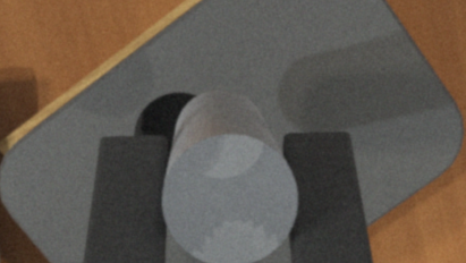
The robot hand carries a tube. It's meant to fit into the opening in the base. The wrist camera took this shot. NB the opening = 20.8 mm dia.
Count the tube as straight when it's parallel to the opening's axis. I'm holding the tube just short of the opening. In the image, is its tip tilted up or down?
Down

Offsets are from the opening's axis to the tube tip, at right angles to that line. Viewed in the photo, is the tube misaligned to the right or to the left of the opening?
Right

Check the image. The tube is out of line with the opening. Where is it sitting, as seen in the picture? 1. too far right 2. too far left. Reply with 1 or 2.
1

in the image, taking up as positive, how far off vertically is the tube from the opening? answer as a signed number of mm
+5.1 mm

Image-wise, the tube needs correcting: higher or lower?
Lower
